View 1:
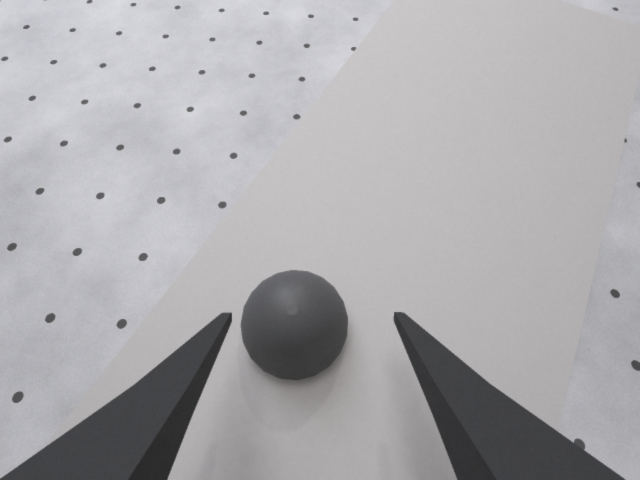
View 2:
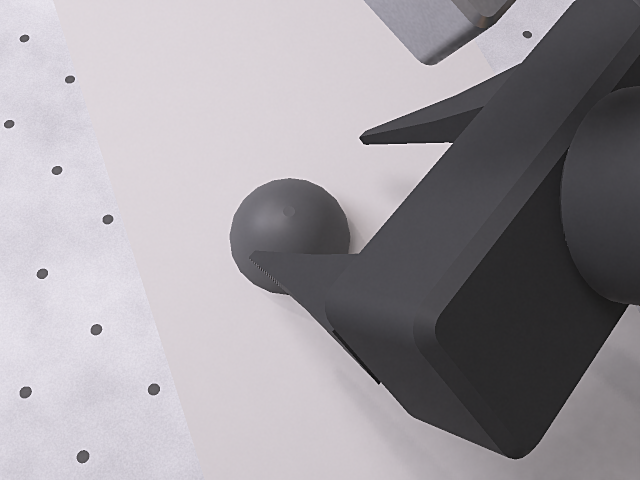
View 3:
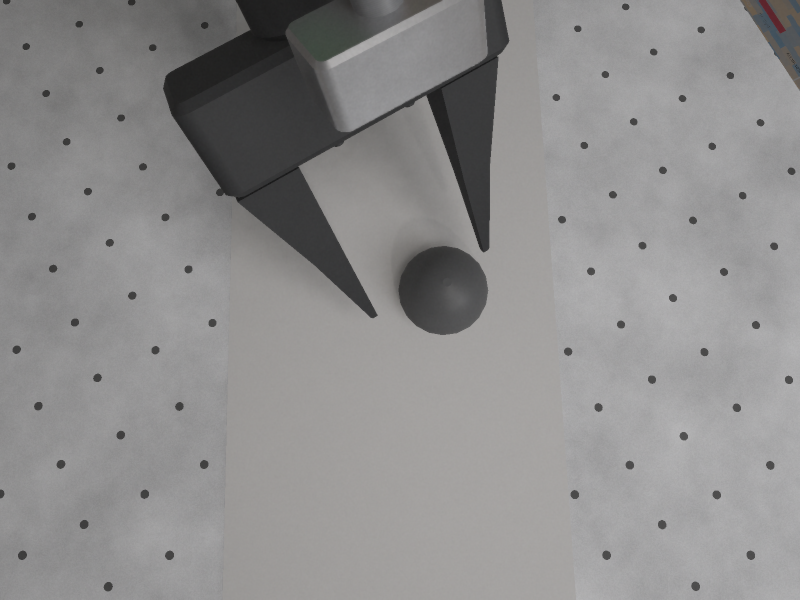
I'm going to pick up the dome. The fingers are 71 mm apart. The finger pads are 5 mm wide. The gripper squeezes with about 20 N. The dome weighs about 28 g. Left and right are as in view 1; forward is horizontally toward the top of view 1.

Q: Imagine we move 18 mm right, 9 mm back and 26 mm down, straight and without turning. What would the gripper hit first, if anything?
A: The dome

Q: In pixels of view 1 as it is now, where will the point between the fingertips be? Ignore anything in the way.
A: (349, 347)

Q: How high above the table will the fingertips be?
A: 8 mm
